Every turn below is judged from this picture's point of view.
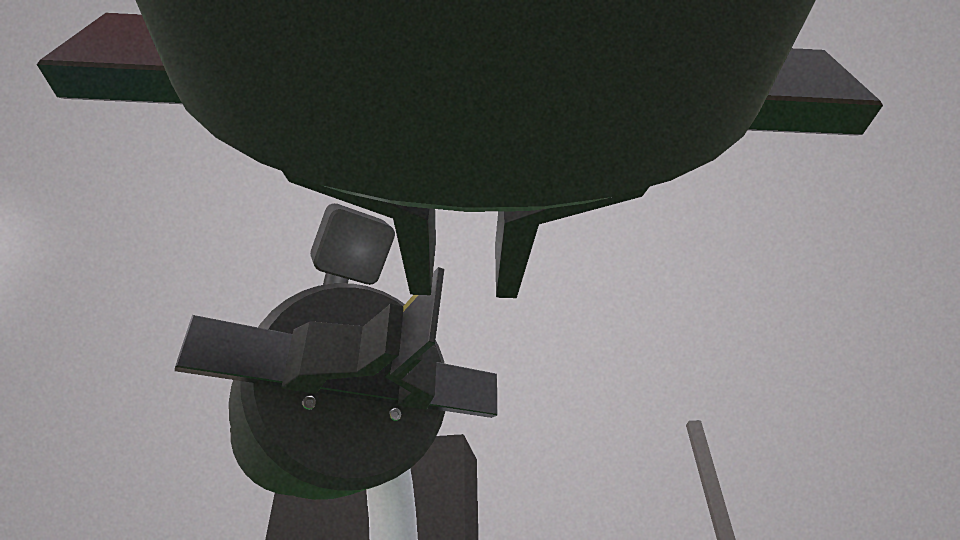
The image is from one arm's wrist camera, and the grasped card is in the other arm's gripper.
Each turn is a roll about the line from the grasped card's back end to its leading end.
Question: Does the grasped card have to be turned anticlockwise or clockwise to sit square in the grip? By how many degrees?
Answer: Anticlockwise, 4 degrees
